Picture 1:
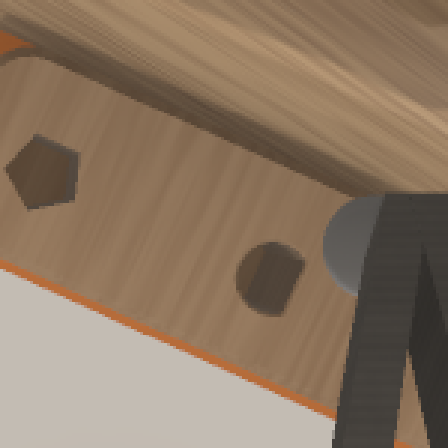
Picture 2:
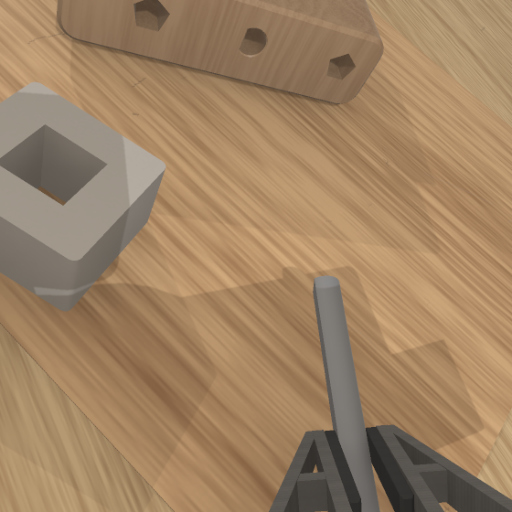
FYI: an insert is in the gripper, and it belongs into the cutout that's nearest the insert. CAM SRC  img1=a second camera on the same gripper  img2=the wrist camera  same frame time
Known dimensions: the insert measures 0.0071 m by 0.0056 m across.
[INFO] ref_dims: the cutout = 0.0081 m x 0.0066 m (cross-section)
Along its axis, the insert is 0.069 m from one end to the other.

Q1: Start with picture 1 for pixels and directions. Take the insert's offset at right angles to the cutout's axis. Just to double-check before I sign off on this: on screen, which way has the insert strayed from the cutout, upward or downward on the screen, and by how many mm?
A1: Upward, 6.2 mm
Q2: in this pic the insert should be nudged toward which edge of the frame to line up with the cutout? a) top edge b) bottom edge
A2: b
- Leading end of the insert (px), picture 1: (373, 247)
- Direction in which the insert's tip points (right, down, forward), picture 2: [-0.06, -0.88, 0.48]
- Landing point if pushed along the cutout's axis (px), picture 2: (271, 59)
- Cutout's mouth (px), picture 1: (273, 277)
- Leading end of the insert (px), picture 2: (322, 284)
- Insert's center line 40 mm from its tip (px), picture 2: (353, 473)
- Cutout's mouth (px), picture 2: (252, 42)
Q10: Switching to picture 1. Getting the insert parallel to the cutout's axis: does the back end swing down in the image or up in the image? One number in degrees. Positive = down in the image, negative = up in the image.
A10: 1
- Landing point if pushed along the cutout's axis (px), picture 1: (226, 222)
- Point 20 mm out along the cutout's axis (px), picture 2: (261, 90)
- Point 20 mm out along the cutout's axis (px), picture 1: (305, 288)
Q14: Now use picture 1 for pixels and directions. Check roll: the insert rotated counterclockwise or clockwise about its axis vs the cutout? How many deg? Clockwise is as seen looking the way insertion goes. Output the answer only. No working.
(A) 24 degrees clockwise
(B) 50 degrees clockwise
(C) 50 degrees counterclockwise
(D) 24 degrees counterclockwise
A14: D
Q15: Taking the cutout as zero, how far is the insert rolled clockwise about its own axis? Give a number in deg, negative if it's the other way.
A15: -24
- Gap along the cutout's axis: 76.9 mm
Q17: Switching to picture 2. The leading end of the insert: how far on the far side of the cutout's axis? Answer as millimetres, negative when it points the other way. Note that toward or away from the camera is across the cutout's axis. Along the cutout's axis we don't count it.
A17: 7.0
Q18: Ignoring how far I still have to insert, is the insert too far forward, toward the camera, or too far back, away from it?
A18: It's too far back.
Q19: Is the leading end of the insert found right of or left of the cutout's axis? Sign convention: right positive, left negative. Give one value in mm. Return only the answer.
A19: 4.3
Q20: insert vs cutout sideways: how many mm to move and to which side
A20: 4.3 mm, left
